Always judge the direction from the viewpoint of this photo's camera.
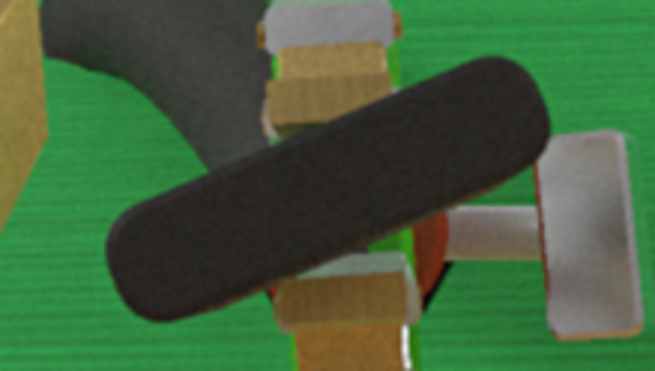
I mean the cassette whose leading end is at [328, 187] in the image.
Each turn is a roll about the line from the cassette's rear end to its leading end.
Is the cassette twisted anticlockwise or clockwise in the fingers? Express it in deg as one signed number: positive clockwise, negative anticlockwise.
-19
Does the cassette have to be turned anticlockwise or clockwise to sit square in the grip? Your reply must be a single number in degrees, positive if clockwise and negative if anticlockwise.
19
